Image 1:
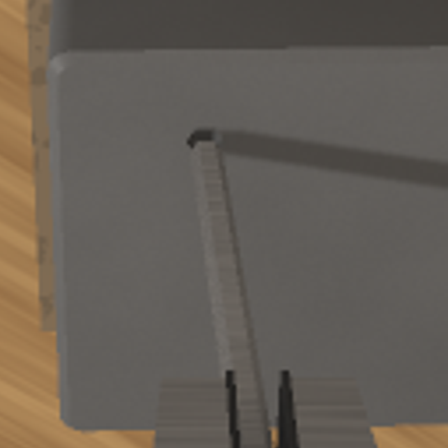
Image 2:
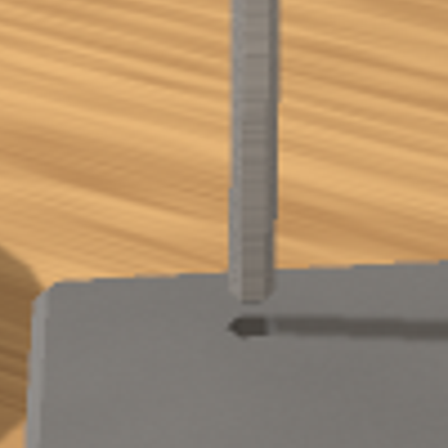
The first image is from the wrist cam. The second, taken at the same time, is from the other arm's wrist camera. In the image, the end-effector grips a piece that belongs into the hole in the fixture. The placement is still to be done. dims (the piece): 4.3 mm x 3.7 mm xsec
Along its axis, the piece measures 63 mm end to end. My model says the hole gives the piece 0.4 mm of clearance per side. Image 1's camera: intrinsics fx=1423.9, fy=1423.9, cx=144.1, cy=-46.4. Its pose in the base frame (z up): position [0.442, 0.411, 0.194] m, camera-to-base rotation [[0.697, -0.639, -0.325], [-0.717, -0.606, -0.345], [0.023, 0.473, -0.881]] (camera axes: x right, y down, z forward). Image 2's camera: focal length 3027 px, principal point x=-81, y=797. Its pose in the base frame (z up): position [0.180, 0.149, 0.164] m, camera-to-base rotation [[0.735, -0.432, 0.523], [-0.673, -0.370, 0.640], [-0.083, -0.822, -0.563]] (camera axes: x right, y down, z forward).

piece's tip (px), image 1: x=206, y=151
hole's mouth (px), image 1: x=205, y=141
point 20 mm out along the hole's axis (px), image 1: x=215, y=238
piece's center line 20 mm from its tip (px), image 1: x=221, y=252
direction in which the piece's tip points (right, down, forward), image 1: [-0.06, -0.48, 0.87]
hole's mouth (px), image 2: x=253, y=326
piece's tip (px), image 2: x=251, y=294
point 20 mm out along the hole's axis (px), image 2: x=249, y=122
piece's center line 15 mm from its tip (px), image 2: x=254, y=142
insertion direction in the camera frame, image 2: [0.08, 0.82, 0.56]
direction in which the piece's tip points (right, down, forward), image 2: [0.05, 0.82, 0.57]
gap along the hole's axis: 0.30 cm
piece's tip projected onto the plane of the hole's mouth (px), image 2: x=252, y=323
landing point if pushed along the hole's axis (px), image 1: x=204, y=138

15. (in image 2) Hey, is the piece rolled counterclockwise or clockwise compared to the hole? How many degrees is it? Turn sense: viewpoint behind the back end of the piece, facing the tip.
Unclear from this view: somewhere between 12 degrees clockwise and 20 degrees counterclockwise. I'd look again from closer, or from another side.
